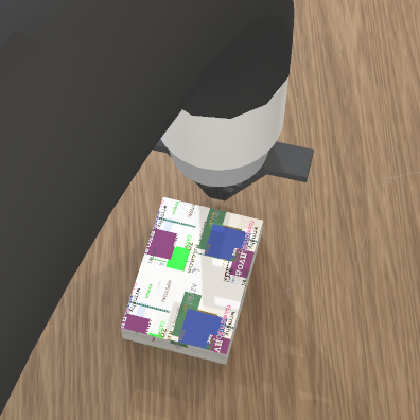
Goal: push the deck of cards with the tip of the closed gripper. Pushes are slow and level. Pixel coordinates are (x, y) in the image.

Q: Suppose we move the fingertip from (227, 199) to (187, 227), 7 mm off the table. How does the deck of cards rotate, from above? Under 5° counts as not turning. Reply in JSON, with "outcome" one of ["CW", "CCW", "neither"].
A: {"outcome": "CCW"}
